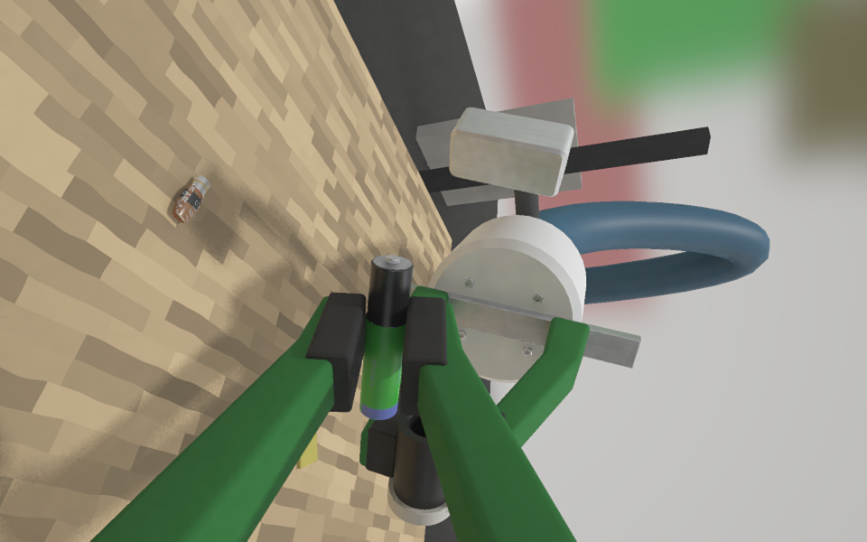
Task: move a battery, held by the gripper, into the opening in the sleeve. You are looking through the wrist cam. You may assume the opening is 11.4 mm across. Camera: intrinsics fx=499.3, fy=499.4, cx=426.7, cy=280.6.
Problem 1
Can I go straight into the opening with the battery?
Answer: Not yet. Move the battery 14.7 mm right. Then push it straight in.
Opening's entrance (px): (429, 421)
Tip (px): (378, 408)
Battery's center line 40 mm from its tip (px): (391, 277)
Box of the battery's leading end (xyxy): [360, 397, 396, 420]
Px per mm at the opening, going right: 3.5
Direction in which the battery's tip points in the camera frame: [-0.12, 0.91, 0.39]
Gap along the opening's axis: 3.2 mm
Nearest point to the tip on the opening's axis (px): (430, 412)
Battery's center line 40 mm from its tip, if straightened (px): (385, 278)
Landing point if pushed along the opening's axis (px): (377, 418)
